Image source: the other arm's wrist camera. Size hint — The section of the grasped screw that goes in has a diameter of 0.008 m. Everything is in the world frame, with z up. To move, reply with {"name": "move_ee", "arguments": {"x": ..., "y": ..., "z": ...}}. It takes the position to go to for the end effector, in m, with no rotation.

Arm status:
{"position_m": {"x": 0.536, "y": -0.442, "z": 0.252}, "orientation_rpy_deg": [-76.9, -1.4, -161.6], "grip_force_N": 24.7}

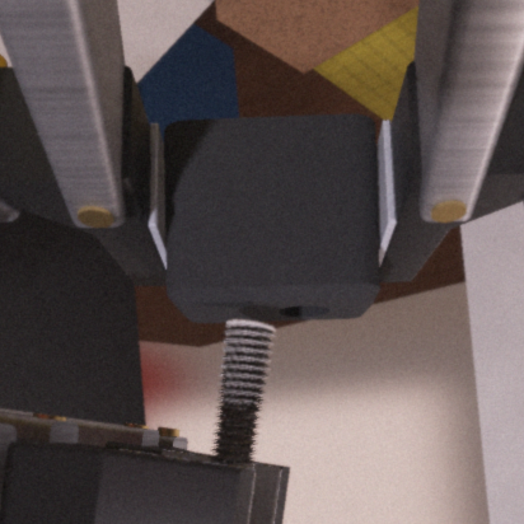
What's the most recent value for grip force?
24.7 N
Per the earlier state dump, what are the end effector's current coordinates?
{"x": 0.536, "y": -0.442, "z": 0.252}
